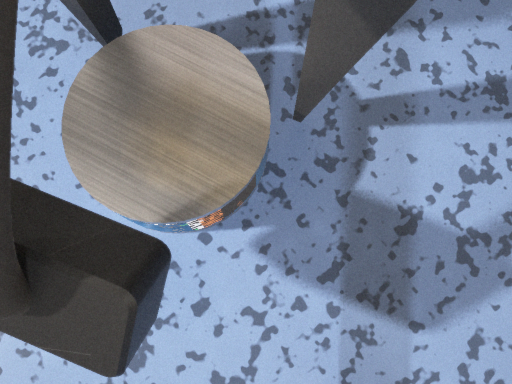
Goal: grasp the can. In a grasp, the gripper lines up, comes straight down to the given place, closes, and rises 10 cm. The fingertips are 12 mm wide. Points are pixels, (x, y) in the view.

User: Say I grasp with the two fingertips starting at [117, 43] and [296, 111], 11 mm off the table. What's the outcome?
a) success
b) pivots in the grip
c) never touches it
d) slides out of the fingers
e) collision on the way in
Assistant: d
